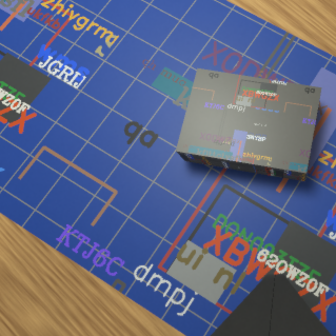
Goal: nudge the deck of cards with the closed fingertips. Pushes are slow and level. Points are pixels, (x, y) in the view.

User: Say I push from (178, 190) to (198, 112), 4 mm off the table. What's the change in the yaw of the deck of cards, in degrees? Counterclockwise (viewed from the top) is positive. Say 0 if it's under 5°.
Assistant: -31
